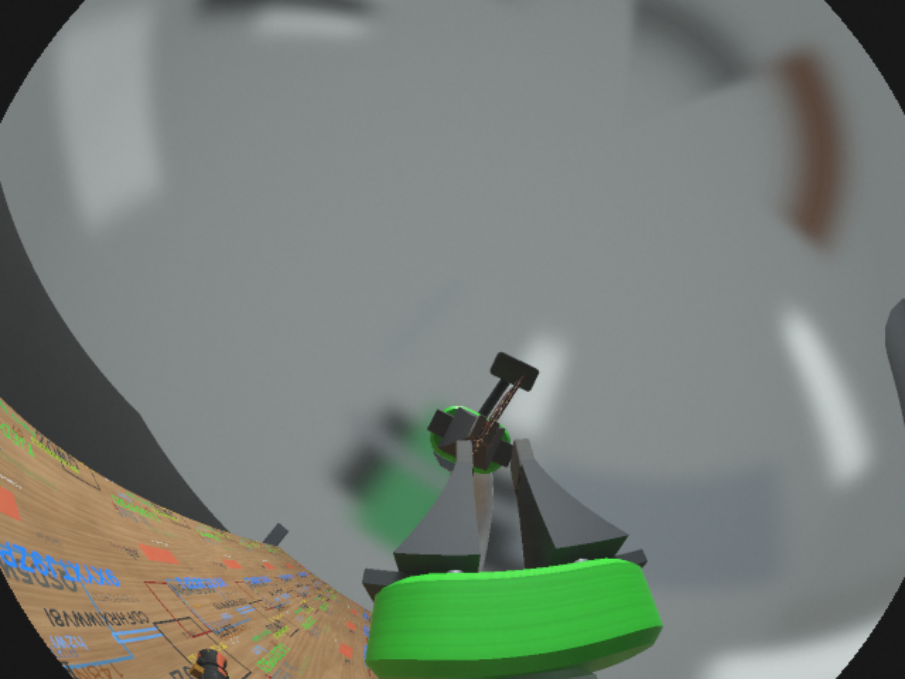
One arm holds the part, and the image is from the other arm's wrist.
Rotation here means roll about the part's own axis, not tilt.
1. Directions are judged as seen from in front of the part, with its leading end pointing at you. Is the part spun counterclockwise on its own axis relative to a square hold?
no

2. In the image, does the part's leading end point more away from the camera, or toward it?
toward
